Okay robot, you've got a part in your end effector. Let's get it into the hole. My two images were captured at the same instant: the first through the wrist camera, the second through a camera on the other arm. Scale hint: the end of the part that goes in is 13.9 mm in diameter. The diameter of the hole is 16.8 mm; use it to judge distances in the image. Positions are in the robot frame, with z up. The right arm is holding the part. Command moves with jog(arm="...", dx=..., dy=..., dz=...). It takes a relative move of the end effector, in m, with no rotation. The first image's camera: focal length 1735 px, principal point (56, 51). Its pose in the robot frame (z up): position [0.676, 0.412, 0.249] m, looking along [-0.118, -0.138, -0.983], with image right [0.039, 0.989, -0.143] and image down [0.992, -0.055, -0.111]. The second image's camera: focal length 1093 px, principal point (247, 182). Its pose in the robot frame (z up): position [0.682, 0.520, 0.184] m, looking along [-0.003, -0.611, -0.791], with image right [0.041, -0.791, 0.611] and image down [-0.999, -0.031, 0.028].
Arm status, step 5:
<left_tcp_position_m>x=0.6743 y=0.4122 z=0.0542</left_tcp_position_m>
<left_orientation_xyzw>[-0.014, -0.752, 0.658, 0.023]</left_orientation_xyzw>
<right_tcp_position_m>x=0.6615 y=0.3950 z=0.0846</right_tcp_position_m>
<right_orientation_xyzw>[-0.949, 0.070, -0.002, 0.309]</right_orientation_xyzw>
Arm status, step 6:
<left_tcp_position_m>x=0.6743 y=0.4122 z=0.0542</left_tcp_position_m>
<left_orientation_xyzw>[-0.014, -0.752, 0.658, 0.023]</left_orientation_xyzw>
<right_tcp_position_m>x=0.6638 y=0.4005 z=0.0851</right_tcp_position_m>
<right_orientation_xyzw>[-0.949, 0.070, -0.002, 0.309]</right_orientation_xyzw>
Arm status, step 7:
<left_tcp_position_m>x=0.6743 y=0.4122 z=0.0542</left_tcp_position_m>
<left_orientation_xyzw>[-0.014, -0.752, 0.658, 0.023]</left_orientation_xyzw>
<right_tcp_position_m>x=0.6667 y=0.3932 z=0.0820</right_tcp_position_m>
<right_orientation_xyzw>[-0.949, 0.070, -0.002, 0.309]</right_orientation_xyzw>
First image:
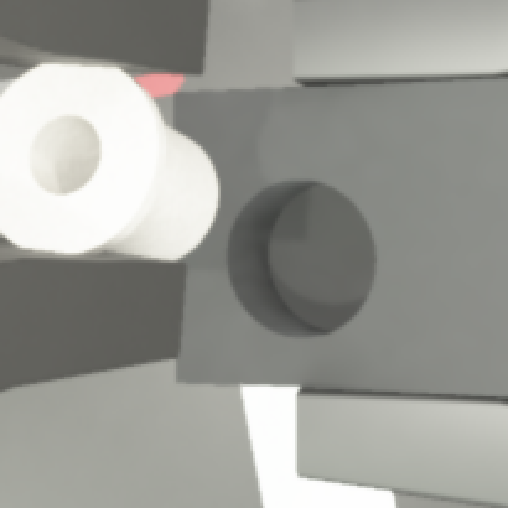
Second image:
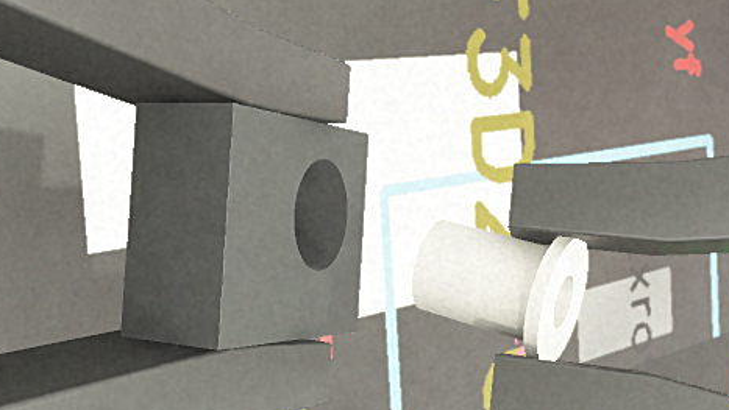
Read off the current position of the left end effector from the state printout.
x=0.6743 y=0.4122 z=0.0542
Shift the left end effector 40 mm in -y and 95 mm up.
jog(arm="left", dx=0.0000, dy=-0.0400, dz=0.0950)
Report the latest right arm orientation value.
[-0.949, 0.070, -0.002, 0.309]
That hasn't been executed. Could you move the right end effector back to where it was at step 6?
jog(arm="right", dx=-0.0029, dy=0.0073, dz=0.0031)
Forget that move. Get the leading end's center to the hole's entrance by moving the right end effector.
jog(arm="right", dx=0.0068, dy=0.0143, dz=-0.0095)
